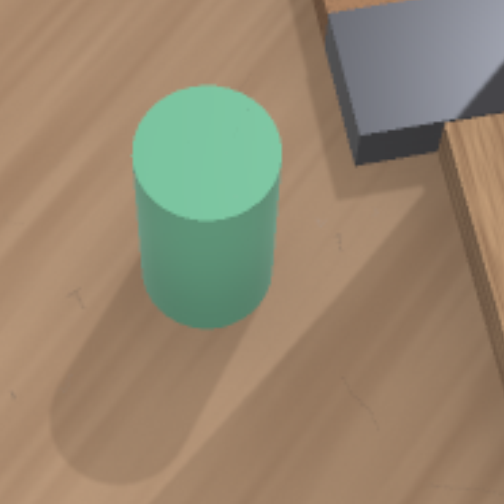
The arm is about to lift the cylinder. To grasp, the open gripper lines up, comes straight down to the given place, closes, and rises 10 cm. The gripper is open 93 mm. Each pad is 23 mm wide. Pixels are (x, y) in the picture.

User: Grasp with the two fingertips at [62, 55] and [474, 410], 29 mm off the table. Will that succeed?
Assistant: Yes
